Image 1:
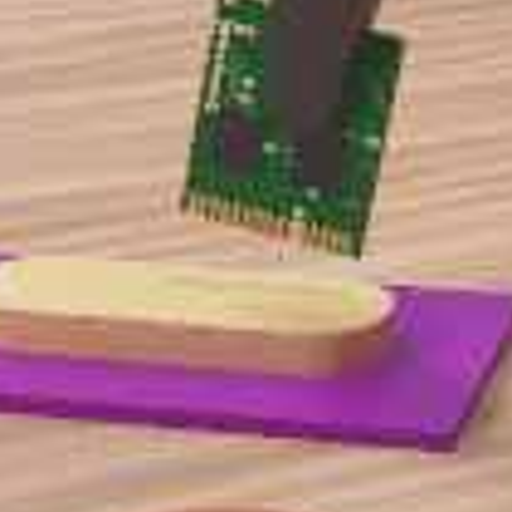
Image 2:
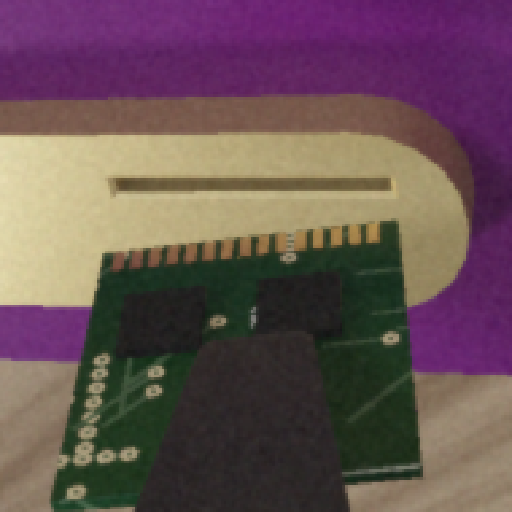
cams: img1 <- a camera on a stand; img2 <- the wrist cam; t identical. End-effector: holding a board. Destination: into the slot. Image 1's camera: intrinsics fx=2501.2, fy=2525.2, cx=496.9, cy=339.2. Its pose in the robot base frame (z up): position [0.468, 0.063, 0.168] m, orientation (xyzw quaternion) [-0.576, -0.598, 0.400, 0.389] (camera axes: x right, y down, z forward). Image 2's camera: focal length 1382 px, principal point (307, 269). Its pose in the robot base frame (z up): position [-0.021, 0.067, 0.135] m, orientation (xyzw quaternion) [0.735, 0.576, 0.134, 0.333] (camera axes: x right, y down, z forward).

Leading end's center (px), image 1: (270, 234)
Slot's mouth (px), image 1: (258, 287)
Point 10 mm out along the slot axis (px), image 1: (256, 232)
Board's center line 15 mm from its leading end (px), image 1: (286, 151)
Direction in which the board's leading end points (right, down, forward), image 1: [-0.21, 0.92, 0.33]
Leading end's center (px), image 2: (250, 241)
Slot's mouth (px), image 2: (249, 188)
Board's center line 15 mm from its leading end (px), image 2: (245, 323)
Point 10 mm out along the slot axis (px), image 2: (229, 242)
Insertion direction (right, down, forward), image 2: [0.19, -0.64, 0.74]
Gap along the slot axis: 10 mm
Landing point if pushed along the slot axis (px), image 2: (269, 187)
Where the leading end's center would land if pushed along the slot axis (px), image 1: (271, 288)
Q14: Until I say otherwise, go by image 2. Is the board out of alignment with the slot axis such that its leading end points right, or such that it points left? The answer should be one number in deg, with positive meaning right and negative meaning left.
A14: -8
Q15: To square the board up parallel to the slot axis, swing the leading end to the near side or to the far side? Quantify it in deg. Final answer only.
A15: Near side, 9 degrees
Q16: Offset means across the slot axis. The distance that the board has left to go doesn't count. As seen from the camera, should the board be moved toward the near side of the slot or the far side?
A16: far
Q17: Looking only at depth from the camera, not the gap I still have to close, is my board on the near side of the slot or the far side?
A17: It's on the near side.
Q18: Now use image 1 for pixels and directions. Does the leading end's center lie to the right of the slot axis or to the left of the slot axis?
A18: Right
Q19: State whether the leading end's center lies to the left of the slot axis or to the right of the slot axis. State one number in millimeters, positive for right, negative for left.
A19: +2
